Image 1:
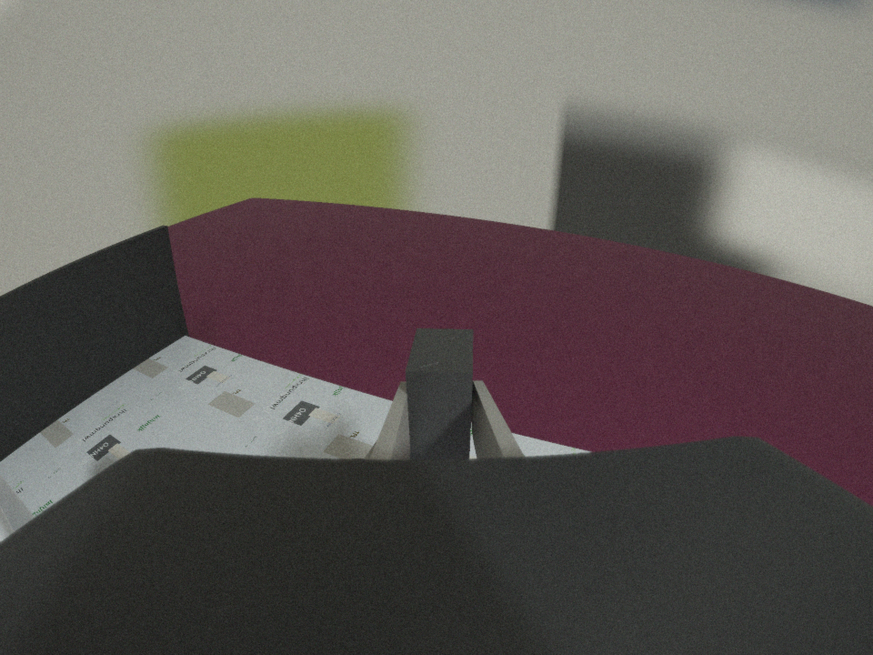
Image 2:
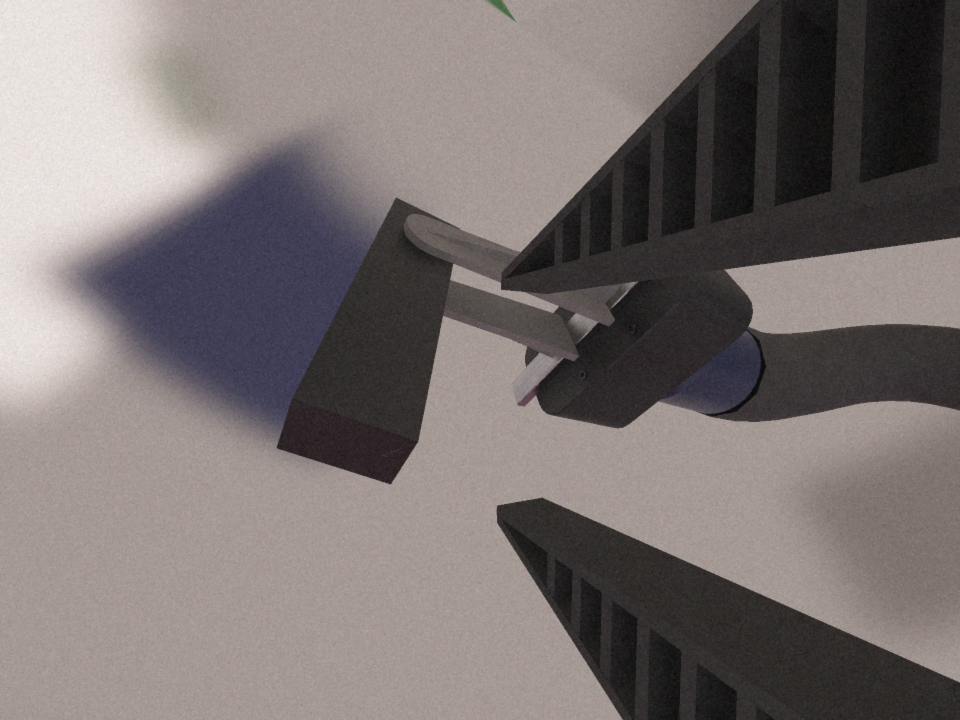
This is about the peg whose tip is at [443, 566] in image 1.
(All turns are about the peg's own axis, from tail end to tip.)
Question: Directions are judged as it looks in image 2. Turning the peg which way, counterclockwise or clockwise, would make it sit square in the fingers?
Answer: clockwise
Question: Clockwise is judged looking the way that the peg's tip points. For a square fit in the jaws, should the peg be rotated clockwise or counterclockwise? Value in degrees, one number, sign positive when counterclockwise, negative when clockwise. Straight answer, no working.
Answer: +5
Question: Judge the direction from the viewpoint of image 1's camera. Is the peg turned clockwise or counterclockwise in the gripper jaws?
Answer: clockwise
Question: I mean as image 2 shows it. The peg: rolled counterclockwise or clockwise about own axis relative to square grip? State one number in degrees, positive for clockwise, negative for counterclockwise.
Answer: -5
